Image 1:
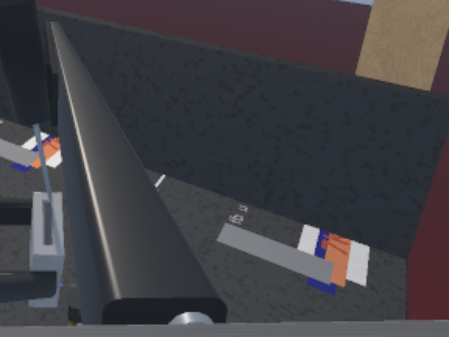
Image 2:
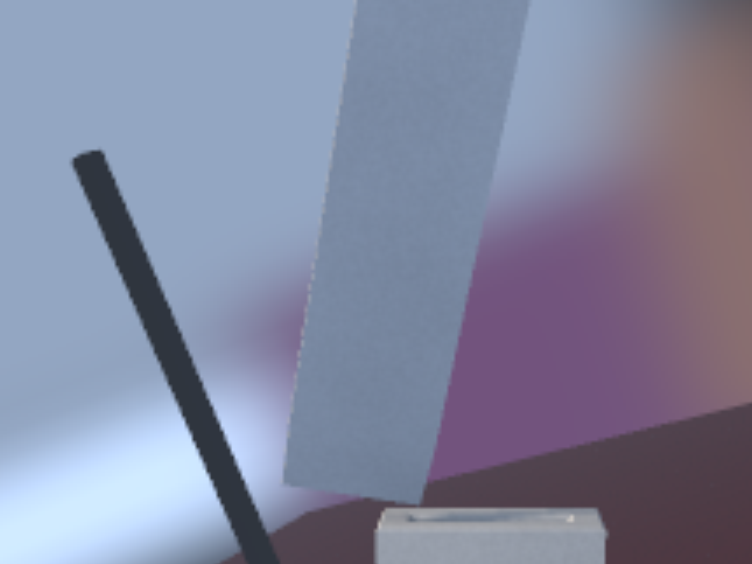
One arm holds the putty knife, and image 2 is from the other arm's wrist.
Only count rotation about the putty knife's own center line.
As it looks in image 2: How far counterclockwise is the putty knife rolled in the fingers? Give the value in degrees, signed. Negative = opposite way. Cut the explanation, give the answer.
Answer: 9
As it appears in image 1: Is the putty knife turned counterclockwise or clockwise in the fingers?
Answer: counterclockwise
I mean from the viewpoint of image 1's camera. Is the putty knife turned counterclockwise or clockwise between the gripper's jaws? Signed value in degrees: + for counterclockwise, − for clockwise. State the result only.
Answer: 9
